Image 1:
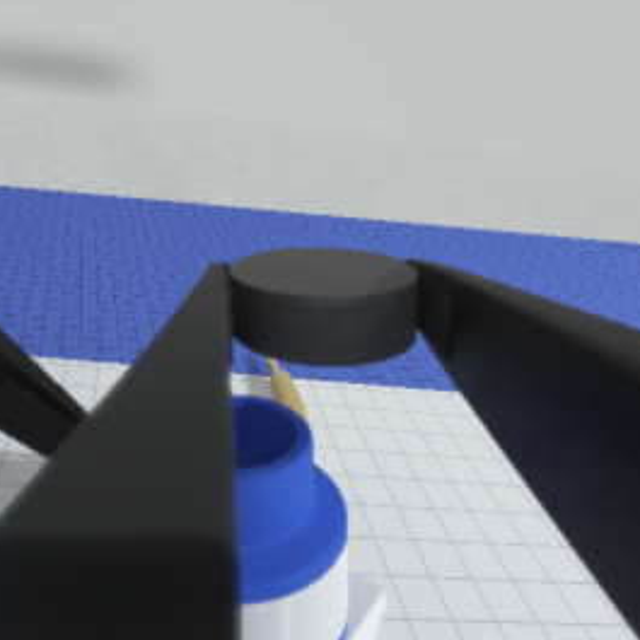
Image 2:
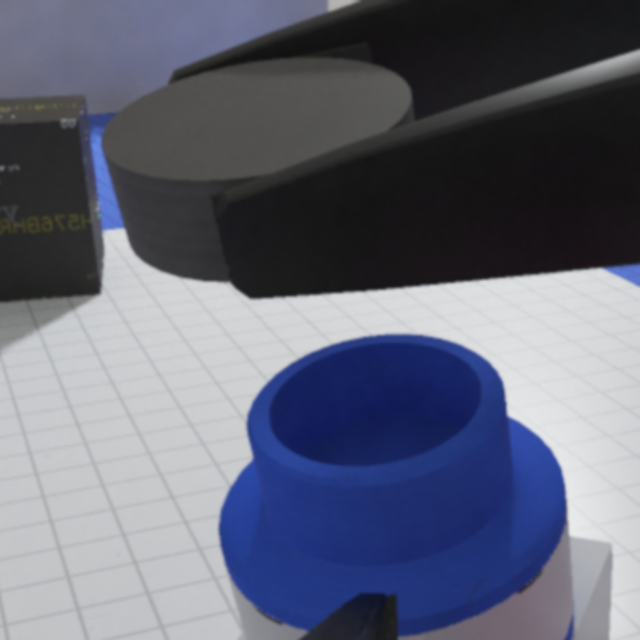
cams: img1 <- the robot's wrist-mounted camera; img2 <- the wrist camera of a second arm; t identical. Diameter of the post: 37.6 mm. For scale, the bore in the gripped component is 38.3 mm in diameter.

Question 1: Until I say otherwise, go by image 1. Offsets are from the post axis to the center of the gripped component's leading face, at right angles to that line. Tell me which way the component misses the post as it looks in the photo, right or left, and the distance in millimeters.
Right, 21 millimeters
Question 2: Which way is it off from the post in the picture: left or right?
Right
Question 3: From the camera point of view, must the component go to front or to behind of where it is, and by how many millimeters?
To front, 8 mm
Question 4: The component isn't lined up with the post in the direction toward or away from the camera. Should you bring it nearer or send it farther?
Nearer
